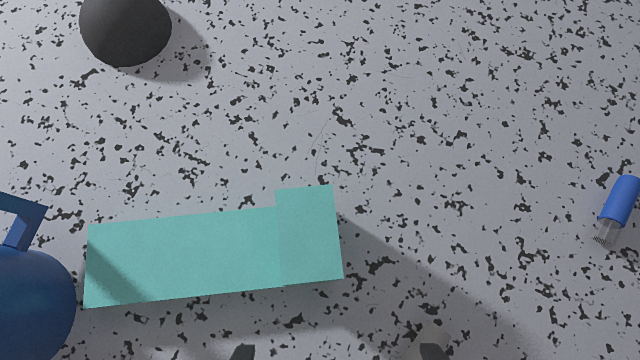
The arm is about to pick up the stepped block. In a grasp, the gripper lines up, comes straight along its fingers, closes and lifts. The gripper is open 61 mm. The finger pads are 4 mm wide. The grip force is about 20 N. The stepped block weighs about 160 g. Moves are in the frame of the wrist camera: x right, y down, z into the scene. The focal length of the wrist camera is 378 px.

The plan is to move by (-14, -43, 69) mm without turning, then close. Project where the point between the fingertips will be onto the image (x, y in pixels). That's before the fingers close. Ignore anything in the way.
(306, 213)

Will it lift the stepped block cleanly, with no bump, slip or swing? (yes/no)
yes

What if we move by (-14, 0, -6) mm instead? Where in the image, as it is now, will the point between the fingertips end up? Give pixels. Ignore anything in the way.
(298, 355)

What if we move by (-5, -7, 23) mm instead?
(323, 307)

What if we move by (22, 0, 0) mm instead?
(396, 347)

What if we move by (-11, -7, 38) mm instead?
(310, 296)
